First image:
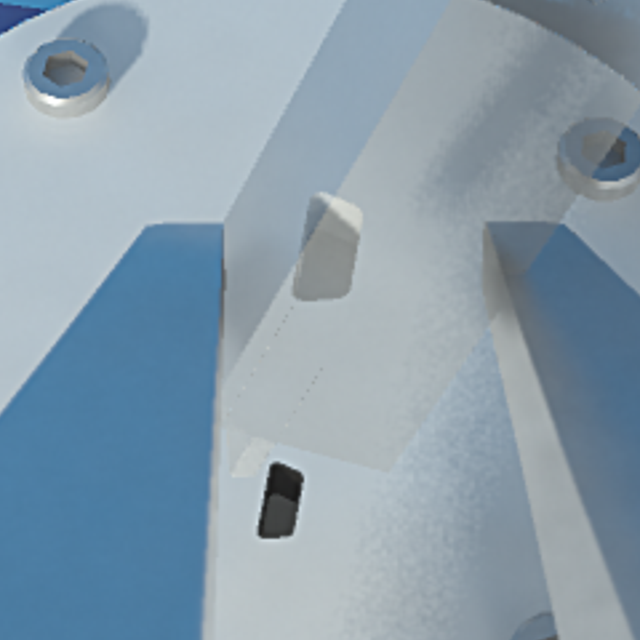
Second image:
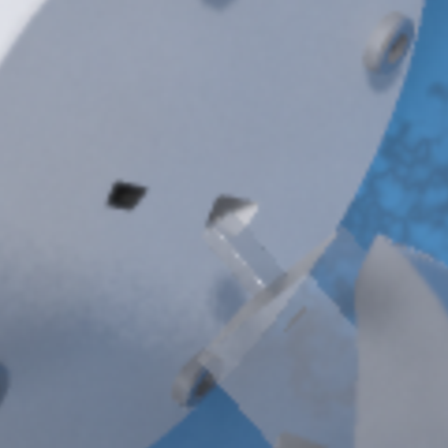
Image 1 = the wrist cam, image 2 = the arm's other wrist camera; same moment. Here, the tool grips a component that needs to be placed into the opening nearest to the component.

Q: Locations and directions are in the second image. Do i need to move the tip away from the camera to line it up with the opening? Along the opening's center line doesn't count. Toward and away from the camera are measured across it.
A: Yes
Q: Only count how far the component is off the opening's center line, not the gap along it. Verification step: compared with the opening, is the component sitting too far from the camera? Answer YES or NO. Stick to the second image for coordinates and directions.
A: NO
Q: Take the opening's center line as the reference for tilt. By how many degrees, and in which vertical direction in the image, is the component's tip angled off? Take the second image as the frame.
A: 15° up
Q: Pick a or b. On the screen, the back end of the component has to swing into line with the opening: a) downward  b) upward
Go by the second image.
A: b
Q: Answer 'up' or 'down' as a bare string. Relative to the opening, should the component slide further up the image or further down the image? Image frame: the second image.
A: down
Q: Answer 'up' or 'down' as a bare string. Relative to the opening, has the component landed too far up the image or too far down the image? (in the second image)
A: up
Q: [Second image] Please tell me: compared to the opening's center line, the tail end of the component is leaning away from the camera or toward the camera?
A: Away
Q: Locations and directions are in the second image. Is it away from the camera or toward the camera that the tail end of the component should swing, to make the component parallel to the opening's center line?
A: Toward
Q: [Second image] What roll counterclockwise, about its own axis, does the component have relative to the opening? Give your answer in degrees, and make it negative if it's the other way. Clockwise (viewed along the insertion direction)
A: 10
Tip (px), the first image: [239, 450]
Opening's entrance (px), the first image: [281, 501]
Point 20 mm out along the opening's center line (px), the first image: [288, 354]
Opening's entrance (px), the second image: [125, 196]
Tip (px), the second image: [215, 223]
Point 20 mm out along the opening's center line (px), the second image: [309, 321]
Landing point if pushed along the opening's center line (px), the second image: [132, 168]
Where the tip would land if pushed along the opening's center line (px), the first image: [239, 512]
